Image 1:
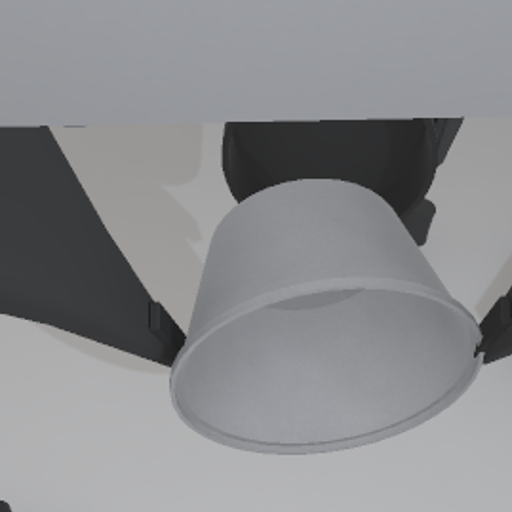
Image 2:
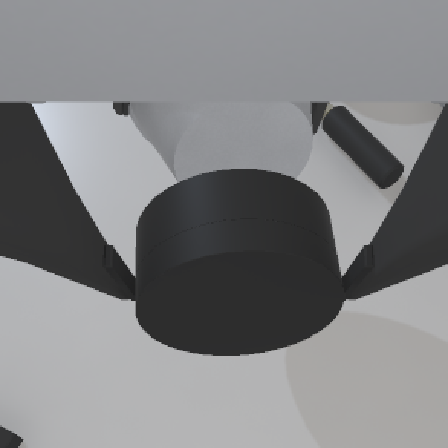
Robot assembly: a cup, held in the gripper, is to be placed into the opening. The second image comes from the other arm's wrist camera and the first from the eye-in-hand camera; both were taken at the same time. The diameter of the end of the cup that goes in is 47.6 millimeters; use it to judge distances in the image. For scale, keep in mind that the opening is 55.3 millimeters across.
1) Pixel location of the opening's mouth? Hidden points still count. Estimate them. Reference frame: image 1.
(329, 164)
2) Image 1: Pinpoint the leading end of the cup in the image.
(306, 250)
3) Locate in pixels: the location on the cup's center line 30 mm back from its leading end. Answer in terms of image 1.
(323, 351)
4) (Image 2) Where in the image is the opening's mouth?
(233, 236)
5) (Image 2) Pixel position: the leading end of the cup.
(244, 156)
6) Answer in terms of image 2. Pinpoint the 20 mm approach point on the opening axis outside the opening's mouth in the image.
(229, 185)
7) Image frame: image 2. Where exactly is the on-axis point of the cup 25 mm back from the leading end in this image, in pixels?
(227, 108)
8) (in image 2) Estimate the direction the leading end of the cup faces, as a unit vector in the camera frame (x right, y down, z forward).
[0.23, 0.81, -0.54]
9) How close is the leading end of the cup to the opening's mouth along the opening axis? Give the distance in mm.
33.3 mm
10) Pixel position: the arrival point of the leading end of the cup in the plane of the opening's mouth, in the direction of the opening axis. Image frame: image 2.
(253, 237)
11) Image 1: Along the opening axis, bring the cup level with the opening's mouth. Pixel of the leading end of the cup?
(306, 165)
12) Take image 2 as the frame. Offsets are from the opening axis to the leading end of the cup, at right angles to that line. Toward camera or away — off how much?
1.9 mm away from the camera.
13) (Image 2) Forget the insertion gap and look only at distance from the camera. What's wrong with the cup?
Too far from the camera.
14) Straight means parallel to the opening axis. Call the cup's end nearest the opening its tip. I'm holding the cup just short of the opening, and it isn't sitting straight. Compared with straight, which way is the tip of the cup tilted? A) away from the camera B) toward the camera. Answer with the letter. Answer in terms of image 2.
B
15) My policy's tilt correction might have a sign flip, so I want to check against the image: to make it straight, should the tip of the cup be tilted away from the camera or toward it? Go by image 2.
The tip should be tilted away from the camera.
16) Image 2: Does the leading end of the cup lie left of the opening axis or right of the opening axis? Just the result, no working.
right
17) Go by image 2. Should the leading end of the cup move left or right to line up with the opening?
left
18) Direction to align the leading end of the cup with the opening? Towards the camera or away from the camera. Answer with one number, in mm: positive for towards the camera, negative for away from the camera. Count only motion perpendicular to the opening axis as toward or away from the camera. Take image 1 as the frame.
0.2
